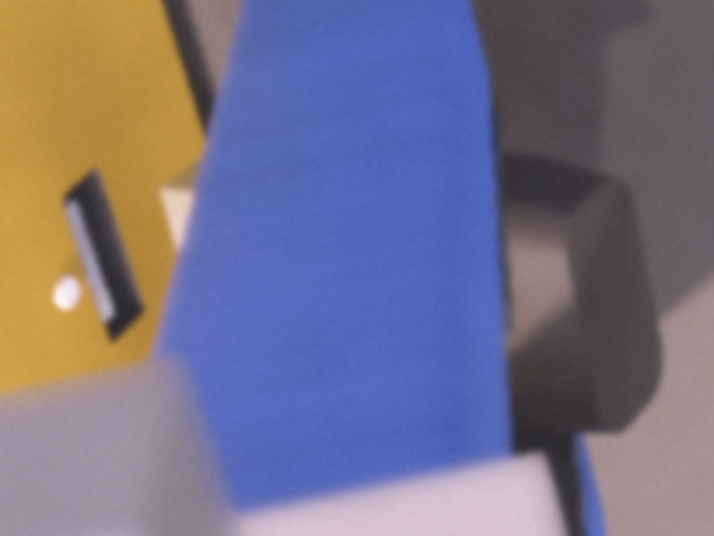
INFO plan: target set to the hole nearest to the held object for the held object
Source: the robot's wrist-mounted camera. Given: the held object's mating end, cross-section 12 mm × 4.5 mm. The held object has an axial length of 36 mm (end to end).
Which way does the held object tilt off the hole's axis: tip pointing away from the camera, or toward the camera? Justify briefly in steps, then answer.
If it were straight, the held object would be seen about 55° from end-on
It's seen about 49° from end-on
Its back end leans 55 - 49 = 6° toward the camera, so its tip points away from the camera
Final answer: Away

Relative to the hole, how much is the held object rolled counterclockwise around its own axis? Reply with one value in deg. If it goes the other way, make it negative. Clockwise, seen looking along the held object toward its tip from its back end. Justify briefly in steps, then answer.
Across its tip, its midline runs from [177, 172] to [216, 316]
Matched to the hole, that would run from [177, 172] to [216, 316]
So it's rolled about 0°
Final answer: 0

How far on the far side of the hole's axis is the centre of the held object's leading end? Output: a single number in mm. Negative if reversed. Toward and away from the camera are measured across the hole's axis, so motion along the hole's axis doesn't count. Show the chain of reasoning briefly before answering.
Tip at [197, 245], hole at [104, 255]
Gap along the axis ≈ 7.7 mm
Pushed straight in, it lands at [112, 247]
Its miss has a component of 8.2 px away from the camera
Scale that way ≈ 8.07 px/mm
Offset = 8.2 / 8.07 = 1.0 mm
Final answer: 1.0

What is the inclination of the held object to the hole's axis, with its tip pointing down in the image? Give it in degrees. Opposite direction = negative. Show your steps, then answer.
Tip at [197, 245]
30 mm back along its center line: [542, 295]
If it were straight, that would be at [569, 237]
The difference has a component of 57.3 px down in the image
At about 15.42 px/mm, that's 57.3 / 15.42 = 3.7 mm
Its back end leans asin(3.7 / 30) = 7° that way, so its tip points up in the image
Final answer: -7

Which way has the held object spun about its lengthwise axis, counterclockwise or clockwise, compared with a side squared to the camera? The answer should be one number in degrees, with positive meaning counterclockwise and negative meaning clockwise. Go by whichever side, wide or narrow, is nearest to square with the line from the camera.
34
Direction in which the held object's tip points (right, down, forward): [-0.78, -0.02, 0.62]
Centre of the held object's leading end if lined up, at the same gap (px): [189, 253]
